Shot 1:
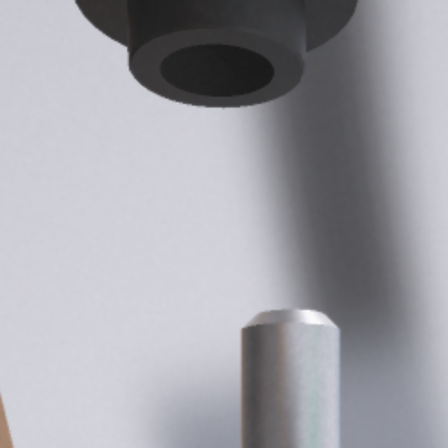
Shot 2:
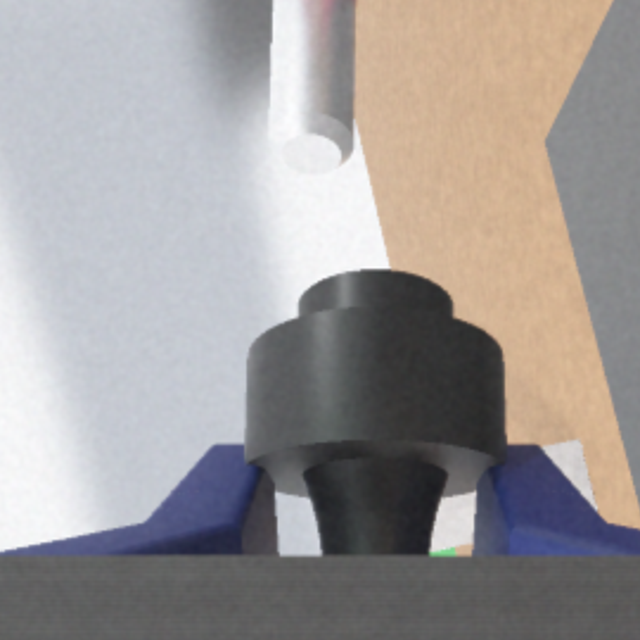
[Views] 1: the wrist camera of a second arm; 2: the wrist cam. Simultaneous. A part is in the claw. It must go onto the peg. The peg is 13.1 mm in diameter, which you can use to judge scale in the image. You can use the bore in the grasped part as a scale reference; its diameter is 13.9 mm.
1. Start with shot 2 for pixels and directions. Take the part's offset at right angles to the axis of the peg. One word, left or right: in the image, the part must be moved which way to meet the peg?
left
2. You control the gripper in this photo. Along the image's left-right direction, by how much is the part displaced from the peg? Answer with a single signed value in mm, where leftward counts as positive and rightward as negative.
-9.7 mm
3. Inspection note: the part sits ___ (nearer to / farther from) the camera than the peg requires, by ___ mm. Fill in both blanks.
Nearer to, 6.5 mm
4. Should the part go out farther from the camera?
Yes
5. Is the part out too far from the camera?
No
